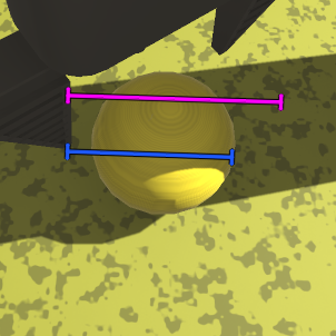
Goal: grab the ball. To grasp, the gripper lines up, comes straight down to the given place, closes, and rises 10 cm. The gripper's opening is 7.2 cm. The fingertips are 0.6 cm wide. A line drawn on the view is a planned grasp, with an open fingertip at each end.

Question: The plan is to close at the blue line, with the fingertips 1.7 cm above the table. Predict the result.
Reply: It's held firmly, and lifts cleanly.
